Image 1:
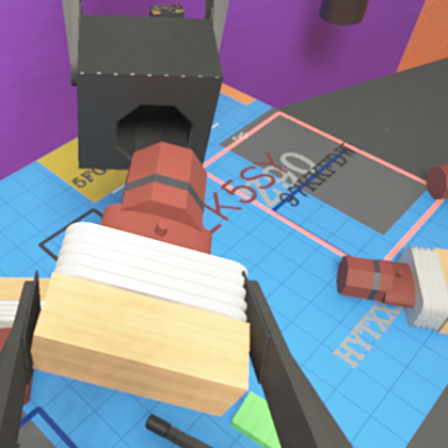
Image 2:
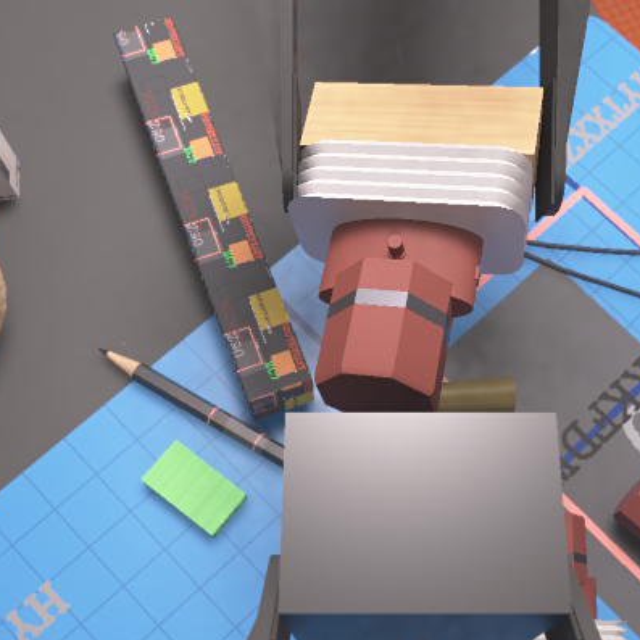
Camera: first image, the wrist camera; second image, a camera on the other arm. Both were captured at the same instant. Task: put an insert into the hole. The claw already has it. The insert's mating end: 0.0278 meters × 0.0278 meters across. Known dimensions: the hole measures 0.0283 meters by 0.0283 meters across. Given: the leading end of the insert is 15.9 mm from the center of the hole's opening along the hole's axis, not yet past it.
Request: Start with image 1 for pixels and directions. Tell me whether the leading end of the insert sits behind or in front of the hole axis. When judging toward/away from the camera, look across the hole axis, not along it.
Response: Behind

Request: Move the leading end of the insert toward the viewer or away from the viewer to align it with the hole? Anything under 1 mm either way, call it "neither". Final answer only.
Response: Toward

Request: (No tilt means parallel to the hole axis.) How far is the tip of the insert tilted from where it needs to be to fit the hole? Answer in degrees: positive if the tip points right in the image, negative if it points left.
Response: +10°

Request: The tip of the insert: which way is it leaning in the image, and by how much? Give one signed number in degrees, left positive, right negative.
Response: -10°

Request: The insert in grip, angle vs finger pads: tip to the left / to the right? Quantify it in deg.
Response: Right, 11 degrees

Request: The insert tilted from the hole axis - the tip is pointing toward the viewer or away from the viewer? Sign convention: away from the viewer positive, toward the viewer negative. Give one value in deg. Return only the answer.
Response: 2

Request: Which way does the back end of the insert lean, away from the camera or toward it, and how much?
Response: Toward the camera, 2 degrees.
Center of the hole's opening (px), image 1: (153, 136)
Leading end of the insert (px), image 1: (166, 171)
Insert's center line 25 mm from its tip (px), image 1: (158, 221)
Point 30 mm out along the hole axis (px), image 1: (157, 193)
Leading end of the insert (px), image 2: (375, 400)
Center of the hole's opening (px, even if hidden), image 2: (396, 461)
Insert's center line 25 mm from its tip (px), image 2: (393, 306)
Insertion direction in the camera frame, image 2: [0.00, 0.94, -0.33]
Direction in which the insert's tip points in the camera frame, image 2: [-0.18, 0.93, -0.32]
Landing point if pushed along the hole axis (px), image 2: (375, 465)
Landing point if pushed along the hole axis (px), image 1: (164, 142)
